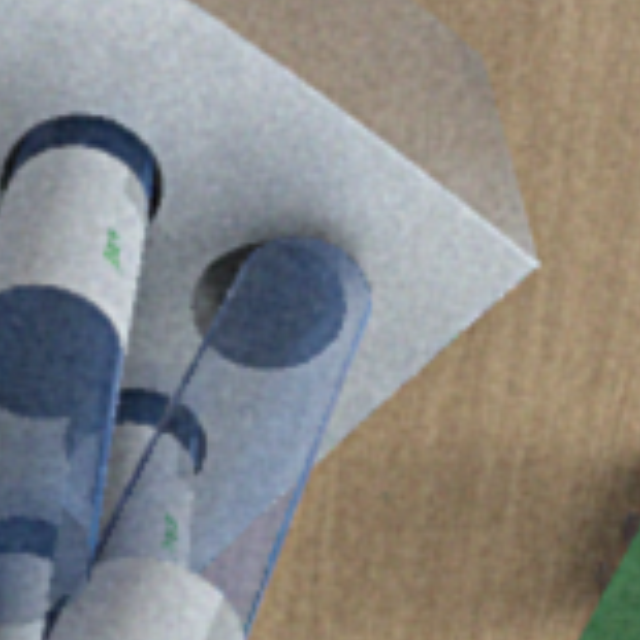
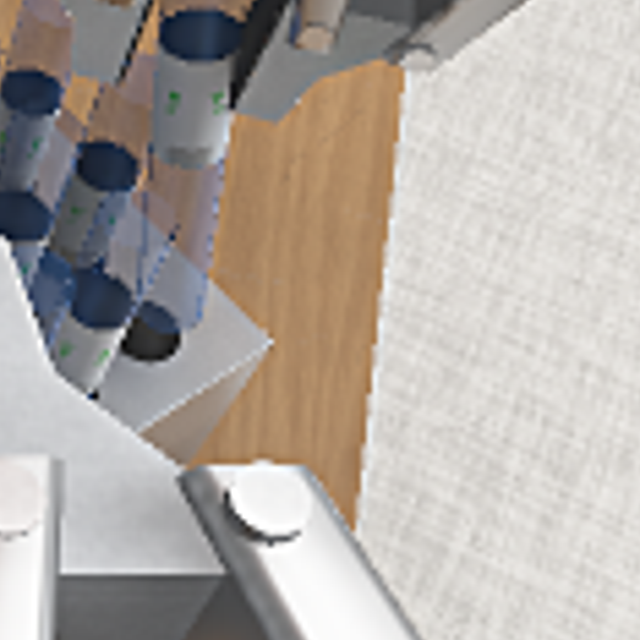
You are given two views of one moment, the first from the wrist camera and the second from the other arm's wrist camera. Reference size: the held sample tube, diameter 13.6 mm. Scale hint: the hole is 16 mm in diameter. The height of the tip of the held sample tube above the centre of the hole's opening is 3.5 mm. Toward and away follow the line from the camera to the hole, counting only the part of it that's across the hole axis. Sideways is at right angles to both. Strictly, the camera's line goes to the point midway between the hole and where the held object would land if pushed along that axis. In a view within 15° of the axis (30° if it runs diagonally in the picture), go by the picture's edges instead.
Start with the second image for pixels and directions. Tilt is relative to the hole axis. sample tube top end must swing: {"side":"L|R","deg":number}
{"side":"R","deg":13}
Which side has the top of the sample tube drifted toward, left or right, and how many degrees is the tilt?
Left, 13°
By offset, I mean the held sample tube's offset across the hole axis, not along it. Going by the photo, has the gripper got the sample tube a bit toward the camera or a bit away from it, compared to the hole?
A bit away from the camera, 5.2 mm.
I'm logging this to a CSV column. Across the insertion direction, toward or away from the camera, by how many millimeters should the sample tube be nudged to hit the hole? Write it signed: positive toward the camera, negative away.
5.2
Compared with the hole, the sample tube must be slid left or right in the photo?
Left
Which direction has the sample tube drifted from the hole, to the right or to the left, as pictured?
It has drifted to the right.
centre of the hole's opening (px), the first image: [268, 307]
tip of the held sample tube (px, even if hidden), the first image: [307, 290]
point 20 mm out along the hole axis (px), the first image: [265, 421]
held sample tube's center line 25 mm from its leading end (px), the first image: [242, 432]
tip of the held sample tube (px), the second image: [169, 310]
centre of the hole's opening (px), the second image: [143, 330]
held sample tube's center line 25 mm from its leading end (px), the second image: [177, 232]
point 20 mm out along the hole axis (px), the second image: [172, 276]
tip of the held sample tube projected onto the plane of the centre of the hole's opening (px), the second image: [164, 319]
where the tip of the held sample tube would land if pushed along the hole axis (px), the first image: [306, 273]
